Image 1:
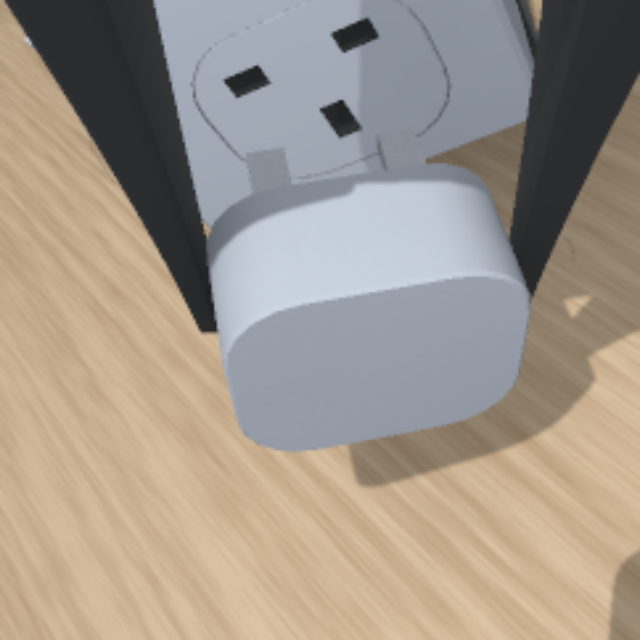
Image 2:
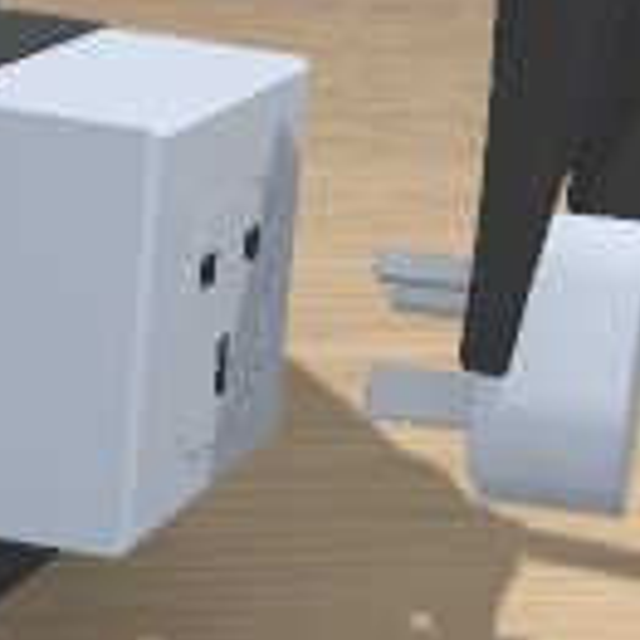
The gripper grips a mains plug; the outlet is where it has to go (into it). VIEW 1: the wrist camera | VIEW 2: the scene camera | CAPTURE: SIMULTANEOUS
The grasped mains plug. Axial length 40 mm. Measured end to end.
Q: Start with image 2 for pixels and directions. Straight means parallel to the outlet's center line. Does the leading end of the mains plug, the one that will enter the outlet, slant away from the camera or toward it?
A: toward
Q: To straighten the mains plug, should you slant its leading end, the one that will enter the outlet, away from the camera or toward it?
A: away
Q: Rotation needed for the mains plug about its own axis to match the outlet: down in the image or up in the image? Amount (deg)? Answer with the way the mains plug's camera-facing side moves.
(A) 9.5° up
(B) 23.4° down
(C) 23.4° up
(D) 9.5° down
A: B
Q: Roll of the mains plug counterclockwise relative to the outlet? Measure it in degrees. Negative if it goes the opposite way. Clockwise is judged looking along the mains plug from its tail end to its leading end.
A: -23.4
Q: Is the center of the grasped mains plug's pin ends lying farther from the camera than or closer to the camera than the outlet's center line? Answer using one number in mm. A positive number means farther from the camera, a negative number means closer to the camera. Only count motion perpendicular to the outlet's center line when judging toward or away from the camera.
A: 0
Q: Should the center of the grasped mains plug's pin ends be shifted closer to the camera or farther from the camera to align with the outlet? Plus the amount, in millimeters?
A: 0 mm
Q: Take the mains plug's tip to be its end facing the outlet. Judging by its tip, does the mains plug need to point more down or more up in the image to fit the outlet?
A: up
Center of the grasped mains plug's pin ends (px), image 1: x=333, y=187
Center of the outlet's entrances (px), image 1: x=323, y=93
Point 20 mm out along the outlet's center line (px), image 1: x=332, y=172
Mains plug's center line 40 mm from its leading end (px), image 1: x=381, y=371
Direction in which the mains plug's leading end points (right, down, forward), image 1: [-0.22, -0.79, 0.57]
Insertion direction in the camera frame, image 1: [-0.11, -0.83, 0.54]
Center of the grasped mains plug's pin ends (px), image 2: x=375, y=340
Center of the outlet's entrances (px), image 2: x=225, y=317
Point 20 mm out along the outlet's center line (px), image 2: x=351, y=337
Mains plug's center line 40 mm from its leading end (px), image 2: x=639, y=374
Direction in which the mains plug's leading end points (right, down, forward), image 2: [-0.99, -0.13, 0.10]
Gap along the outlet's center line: 24 mm
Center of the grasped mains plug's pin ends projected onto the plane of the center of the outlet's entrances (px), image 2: x=225, y=317
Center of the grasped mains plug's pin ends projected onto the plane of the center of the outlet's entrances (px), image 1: x=323, y=93
